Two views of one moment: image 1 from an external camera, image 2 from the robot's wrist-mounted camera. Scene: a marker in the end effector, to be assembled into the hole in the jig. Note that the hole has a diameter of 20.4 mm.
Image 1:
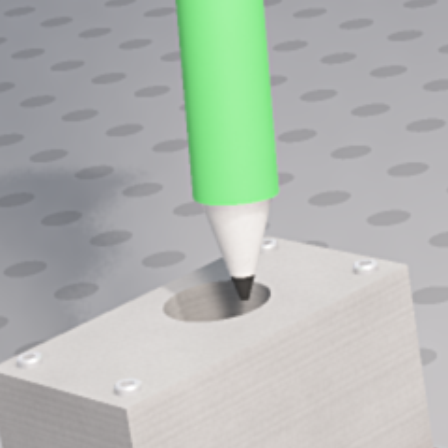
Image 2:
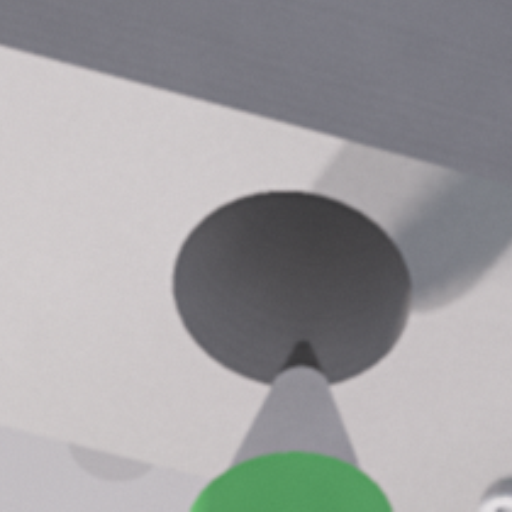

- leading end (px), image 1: (244, 299)
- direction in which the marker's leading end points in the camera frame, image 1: [0.09, 0.99, 0.15]
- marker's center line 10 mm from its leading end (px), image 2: (297, 435)
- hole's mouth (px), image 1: (216, 300)
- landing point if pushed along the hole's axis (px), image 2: (303, 345)
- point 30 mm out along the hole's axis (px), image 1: (192, 148)
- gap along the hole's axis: 0.02 cm
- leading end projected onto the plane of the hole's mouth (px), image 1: (245, 300)
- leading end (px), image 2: (303, 347)
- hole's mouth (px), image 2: (292, 291)
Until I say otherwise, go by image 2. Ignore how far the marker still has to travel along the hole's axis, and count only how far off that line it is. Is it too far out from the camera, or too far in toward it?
Too far out from the camera, 5.3 mm.
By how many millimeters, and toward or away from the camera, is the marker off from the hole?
5.3 mm away from the camera.
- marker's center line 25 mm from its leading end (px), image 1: (233, 168)
